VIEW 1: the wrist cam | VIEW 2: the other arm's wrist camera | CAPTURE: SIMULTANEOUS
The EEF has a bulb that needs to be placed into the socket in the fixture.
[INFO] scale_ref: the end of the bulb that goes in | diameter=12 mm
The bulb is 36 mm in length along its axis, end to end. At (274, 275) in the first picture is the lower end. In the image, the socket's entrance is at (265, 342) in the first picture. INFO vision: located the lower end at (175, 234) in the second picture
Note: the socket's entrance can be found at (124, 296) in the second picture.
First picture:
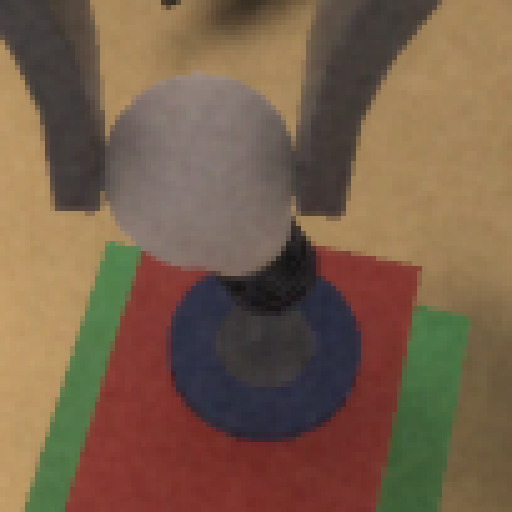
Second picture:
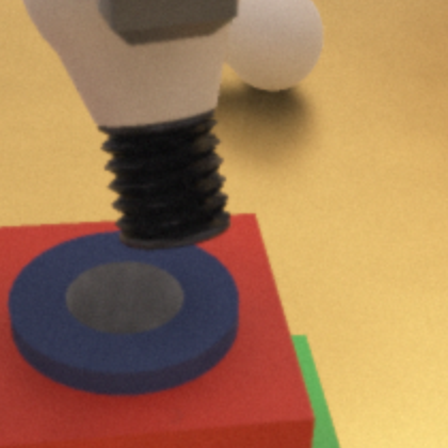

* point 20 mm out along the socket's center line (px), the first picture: (274, 260)
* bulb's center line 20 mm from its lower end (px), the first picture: (217, 195)
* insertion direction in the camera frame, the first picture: [0.00, 0.51, 0.86]
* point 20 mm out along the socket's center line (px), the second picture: (114, 123)
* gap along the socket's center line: 7.2 mm
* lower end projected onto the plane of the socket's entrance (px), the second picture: (176, 290)
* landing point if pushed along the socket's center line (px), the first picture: (271, 303)
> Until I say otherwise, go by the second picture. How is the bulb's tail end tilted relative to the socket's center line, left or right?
left
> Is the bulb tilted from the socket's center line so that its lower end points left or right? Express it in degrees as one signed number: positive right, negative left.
8
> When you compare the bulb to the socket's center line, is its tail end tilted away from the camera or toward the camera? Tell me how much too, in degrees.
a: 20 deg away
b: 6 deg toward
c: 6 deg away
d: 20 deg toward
a
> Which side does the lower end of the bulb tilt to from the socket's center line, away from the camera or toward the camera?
toward
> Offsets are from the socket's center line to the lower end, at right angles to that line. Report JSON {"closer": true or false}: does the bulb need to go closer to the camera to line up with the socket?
{"closer": true}
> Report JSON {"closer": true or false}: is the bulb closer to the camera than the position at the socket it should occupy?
{"closer": false}
